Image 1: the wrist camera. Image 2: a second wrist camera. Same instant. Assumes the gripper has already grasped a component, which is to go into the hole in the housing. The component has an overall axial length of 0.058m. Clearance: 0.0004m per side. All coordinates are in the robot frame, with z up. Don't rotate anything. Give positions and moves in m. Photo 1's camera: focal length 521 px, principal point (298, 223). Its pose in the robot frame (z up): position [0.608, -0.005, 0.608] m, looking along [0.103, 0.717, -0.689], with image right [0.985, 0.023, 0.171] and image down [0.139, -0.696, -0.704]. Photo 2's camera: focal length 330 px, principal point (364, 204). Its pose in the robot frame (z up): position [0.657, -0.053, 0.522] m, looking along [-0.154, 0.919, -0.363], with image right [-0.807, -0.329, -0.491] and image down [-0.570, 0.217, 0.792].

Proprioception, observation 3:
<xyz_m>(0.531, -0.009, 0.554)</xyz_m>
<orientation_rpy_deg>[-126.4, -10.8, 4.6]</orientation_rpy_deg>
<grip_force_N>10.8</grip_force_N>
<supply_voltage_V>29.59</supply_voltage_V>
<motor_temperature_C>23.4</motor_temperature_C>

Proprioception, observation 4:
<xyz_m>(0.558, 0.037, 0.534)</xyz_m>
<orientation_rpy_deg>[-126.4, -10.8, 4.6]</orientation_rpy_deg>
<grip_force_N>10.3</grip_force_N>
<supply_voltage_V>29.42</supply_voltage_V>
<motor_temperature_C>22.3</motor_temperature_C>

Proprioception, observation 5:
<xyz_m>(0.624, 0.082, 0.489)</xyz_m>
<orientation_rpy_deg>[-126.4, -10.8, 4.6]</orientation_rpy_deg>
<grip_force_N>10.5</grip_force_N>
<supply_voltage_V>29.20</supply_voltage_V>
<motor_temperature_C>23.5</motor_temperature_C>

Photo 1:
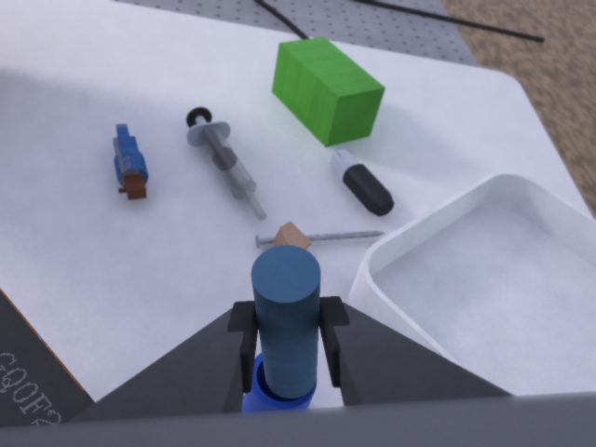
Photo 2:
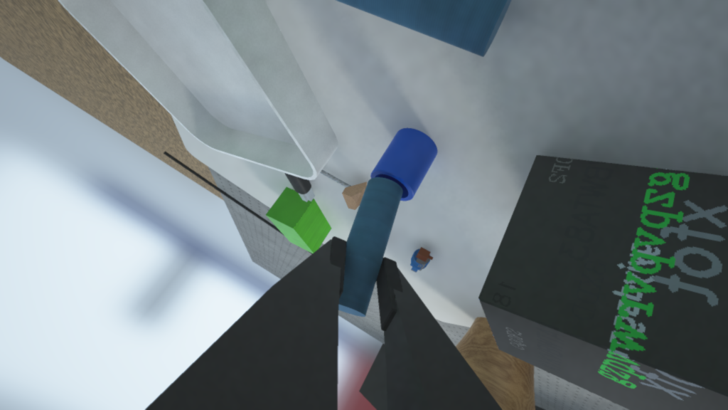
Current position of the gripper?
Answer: (0.624, 0.082, 0.489)
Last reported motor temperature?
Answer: 23.5 C
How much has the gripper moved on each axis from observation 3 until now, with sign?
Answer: (0.093, 0.091, -0.065)
